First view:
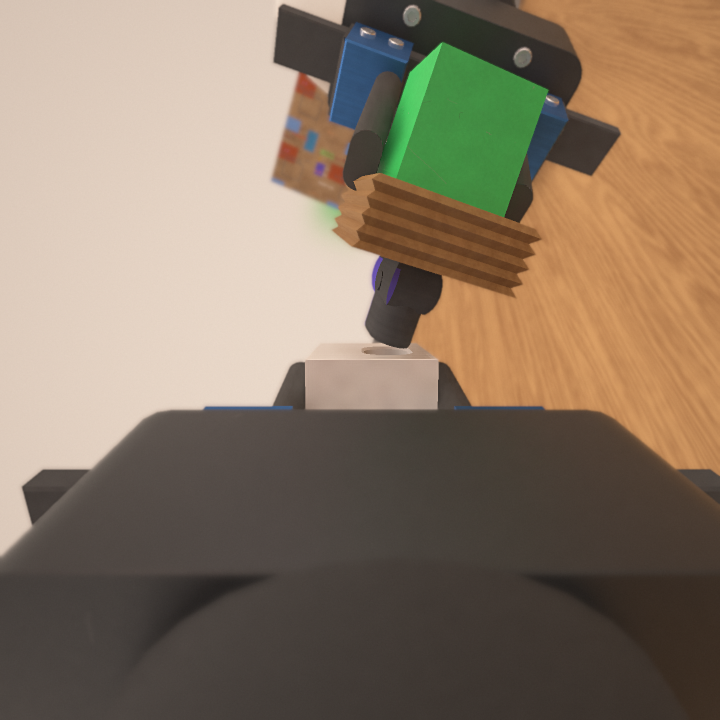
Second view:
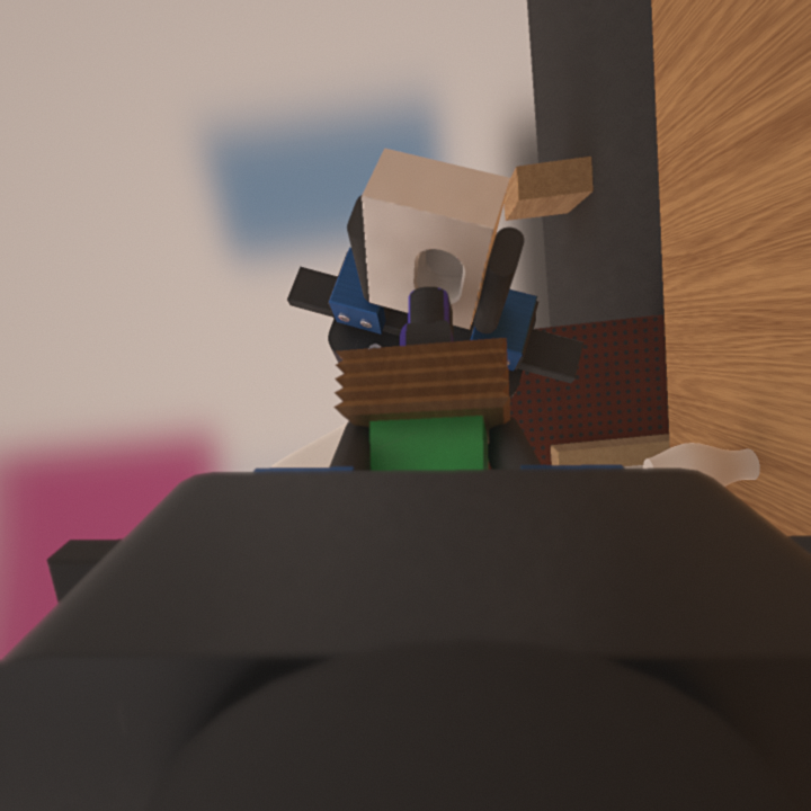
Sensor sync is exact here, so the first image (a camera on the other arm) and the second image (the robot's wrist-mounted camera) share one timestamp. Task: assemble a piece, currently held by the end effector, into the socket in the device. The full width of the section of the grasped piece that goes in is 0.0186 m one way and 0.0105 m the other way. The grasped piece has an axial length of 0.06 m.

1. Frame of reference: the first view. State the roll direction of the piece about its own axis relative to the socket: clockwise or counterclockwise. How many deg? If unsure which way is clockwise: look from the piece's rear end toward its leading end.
Counterclockwise, 11°
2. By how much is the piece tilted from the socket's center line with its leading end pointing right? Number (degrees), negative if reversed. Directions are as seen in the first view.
-18
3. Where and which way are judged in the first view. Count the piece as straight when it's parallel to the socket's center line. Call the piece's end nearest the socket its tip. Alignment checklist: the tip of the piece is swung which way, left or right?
left
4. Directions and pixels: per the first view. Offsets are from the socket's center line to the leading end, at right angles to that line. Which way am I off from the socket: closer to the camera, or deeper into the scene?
Closer to the camera.
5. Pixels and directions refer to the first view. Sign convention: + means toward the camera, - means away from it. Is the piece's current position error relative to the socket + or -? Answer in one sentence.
The error is +.
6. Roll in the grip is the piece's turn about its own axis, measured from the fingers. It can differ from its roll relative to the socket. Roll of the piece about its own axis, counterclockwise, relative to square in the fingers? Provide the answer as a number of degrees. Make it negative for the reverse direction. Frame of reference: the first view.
9
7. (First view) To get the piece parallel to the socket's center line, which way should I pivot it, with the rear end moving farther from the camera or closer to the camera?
Farther
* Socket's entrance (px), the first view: (386, 350)
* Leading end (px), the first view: (385, 336)
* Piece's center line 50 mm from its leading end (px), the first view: (456, 130)
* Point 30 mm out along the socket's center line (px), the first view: (387, 235)
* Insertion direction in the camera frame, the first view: [0.00, 0.99, 0.13]
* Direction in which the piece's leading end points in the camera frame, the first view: [-0.30, 0.91, 0.29]
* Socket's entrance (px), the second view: (438, 278)
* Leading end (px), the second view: (430, 302)
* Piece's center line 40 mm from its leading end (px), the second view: (433, 453)
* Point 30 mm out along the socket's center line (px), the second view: (403, 376)
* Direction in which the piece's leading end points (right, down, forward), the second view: [0.00, -0.96, 0.27]
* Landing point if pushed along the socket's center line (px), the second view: (435, 290)
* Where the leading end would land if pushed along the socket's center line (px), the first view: (385, 352)
